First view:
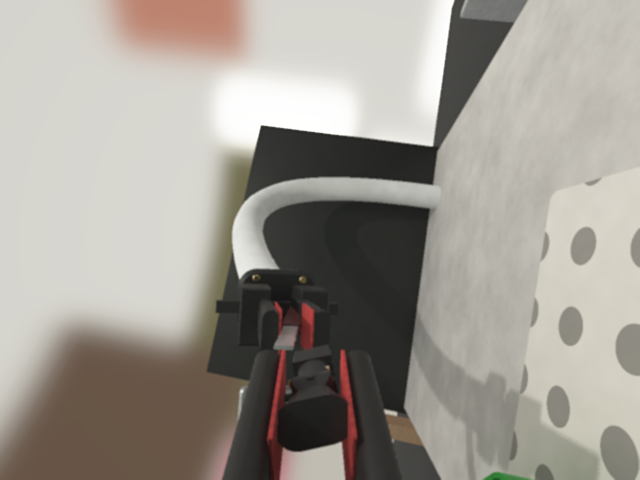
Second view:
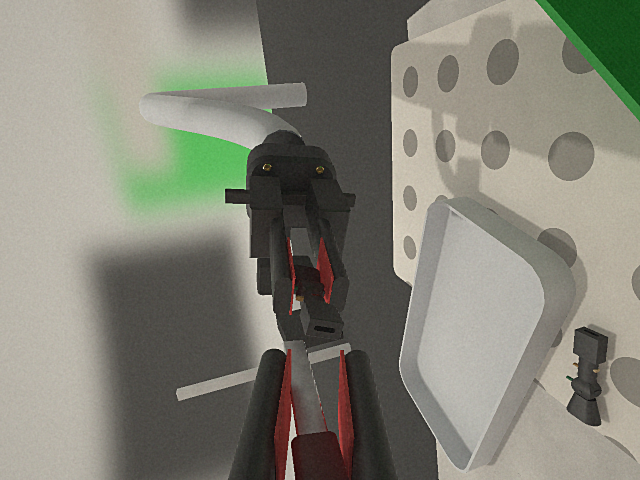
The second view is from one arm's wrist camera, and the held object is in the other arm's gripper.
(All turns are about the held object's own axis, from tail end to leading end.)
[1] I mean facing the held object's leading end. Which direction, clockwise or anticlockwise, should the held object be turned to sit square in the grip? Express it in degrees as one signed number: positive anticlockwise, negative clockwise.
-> 11.9

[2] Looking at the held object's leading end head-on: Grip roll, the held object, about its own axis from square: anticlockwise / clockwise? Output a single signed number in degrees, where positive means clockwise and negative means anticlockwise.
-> 11.9
